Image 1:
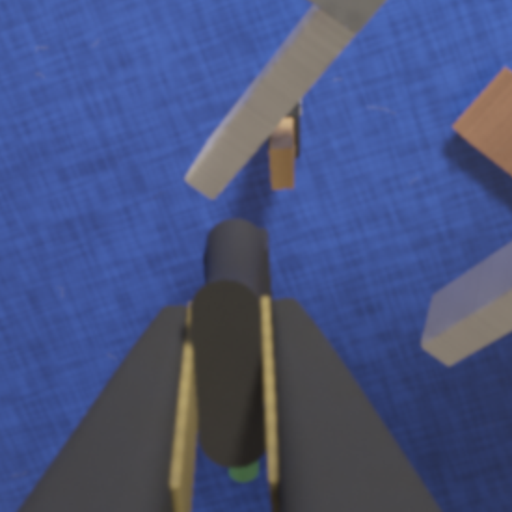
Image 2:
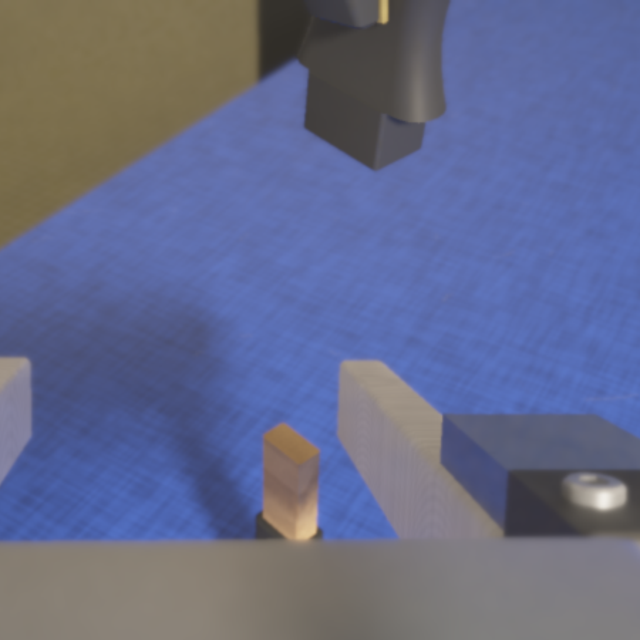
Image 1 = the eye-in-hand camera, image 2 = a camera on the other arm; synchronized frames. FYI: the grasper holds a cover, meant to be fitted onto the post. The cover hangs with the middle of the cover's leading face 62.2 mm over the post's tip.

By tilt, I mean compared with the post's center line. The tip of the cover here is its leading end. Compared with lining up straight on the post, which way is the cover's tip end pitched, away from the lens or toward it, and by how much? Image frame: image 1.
Away from the lens, 6.0°

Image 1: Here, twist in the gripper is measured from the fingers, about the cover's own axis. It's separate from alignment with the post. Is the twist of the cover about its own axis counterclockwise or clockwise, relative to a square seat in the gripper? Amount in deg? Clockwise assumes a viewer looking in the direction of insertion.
Clockwise, 0.4 degrees

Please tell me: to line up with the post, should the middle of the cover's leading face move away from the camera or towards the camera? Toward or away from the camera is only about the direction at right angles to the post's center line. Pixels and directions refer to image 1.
Away

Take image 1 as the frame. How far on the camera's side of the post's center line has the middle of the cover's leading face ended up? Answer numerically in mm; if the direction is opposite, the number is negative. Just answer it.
+7
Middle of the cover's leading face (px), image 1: [240, 272]
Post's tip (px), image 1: [281, 169]
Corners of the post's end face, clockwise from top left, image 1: [269, 149], [292, 148], [294, 188], [271, 189]
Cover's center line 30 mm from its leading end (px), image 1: [229, 373]
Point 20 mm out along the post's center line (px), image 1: [279, 204]
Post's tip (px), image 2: [291, 443]
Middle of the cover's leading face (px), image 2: [361, 139]
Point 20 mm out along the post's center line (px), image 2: [293, 359]
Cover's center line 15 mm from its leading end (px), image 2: [374, 38]
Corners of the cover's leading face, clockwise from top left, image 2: [301, 128], [349, 107], [423, 149], [375, 174]
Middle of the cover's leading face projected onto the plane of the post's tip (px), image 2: [339, 453]
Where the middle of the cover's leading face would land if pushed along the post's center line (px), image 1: [259, 139]

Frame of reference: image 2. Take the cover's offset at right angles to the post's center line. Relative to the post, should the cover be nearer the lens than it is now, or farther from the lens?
Farther

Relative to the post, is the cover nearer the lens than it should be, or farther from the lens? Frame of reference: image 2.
Nearer

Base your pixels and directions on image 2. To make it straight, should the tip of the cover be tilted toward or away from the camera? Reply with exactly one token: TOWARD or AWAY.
TOWARD

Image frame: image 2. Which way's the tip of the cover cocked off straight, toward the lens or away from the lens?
Away
